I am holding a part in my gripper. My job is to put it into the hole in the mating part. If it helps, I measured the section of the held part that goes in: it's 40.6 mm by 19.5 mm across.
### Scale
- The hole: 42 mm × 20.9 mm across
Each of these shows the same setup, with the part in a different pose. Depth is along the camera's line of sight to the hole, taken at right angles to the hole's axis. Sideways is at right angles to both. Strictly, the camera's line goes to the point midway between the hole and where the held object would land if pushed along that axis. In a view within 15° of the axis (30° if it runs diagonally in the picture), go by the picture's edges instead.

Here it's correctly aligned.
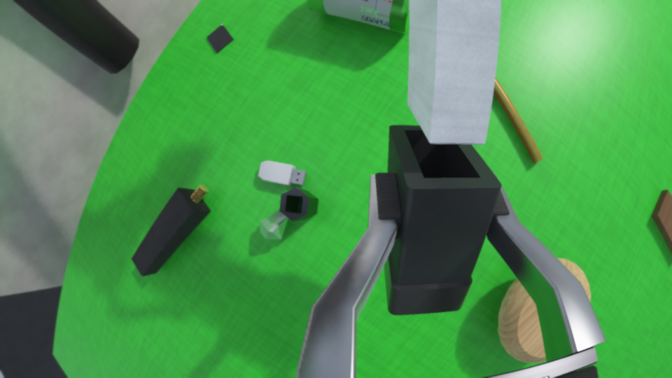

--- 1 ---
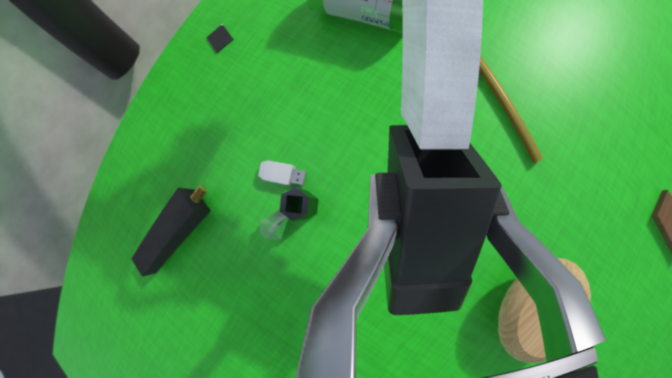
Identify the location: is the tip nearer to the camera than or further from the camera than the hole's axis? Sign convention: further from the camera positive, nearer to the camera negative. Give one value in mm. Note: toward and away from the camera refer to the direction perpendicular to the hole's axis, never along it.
+12.8

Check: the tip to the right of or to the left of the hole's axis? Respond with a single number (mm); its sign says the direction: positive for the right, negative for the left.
-3.9

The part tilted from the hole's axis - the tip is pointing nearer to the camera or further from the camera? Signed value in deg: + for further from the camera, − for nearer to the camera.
0

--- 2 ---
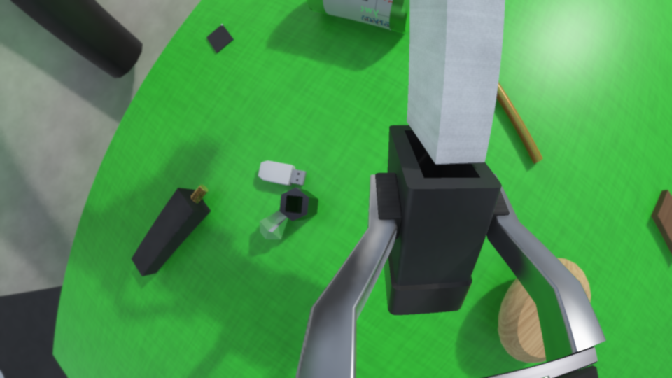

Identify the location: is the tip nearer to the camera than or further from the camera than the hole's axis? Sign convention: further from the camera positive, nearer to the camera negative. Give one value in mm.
+4.5

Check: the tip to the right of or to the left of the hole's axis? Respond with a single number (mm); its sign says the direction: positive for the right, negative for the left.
+1.0

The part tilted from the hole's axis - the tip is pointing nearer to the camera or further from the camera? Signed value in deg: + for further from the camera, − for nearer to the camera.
0
